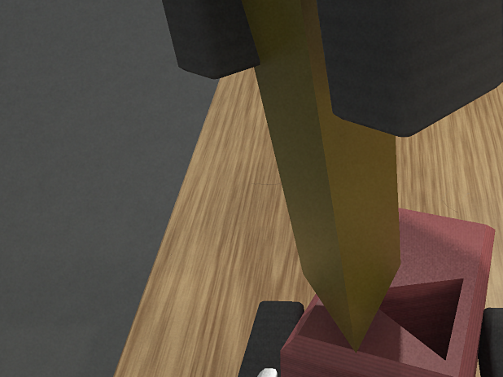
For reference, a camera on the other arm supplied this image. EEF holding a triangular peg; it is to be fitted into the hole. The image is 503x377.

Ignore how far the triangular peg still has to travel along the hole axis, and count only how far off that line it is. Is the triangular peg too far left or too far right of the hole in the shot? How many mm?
Left, 9.9 mm
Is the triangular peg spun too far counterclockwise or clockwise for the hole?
Clockwise
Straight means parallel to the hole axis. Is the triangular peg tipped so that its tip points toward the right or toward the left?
Its tip points toward the right.
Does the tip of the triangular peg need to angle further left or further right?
Further left
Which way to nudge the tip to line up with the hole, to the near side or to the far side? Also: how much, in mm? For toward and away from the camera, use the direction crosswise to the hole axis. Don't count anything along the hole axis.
1.9 mm to the far side
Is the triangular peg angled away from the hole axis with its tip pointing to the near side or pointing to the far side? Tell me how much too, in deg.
19° to the far side
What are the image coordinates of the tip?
[353, 294]
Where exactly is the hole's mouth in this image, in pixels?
[421, 307]
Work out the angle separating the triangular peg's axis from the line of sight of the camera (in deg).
32
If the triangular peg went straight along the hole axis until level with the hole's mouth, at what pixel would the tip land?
[352, 310]
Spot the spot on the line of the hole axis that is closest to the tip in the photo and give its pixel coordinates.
[422, 291]
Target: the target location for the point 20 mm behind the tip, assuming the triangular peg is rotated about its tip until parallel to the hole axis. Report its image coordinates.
[357, 167]
